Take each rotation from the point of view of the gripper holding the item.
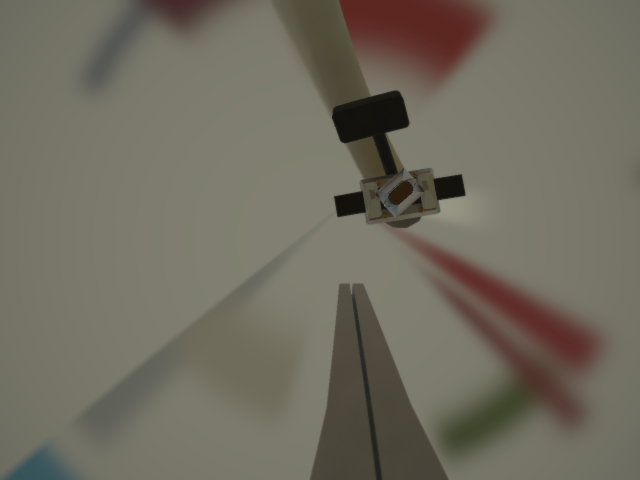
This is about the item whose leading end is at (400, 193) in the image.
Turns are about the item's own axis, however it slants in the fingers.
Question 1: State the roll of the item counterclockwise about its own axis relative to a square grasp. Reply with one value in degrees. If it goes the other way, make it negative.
-31
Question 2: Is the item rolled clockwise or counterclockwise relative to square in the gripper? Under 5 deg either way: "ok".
Clockwise
